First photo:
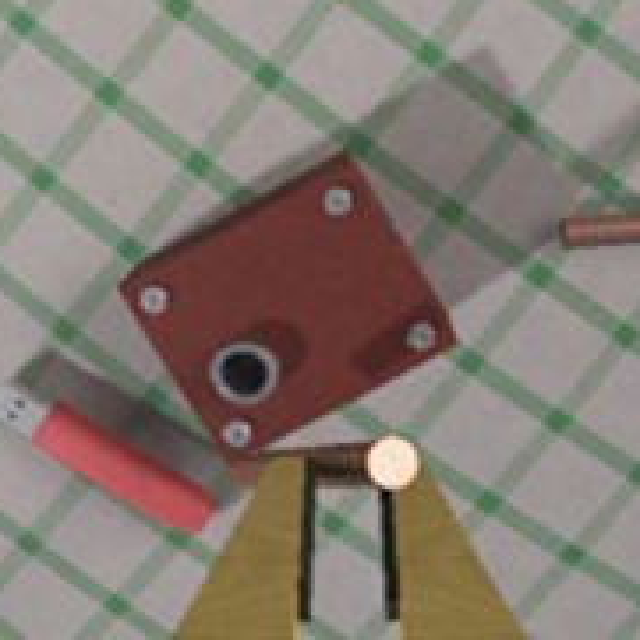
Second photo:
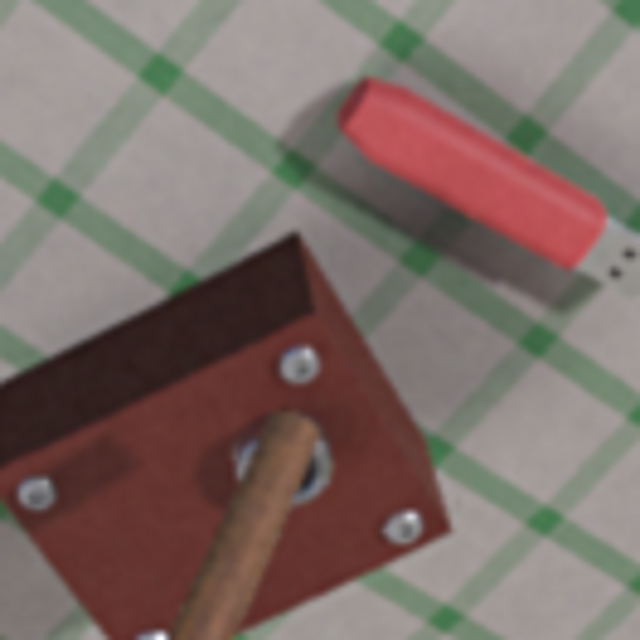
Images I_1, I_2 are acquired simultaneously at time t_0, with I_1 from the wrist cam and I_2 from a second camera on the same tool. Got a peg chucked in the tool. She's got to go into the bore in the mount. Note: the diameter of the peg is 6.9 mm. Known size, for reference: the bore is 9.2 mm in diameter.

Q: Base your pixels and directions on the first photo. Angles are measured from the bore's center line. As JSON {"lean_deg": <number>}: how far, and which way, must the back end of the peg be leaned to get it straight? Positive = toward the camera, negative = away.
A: {"lean_deg": -27}
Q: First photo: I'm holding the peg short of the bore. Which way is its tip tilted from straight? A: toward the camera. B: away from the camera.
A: B
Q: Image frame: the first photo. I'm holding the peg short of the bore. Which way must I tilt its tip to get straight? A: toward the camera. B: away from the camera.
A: A
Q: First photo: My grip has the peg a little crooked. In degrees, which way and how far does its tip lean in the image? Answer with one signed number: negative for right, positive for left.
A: 17°
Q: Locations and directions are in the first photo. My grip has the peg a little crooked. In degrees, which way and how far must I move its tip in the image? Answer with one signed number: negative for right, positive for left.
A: -17°
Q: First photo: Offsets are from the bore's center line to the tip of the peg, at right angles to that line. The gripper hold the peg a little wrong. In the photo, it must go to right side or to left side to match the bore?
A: Left side
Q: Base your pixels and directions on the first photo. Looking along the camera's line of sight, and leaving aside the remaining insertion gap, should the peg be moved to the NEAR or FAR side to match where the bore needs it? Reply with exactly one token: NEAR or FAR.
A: NEAR
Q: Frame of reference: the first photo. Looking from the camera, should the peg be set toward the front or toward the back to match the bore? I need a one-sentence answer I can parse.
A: It should be set toward the front.
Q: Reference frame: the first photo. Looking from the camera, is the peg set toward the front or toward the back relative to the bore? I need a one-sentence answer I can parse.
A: It is set toward the back.
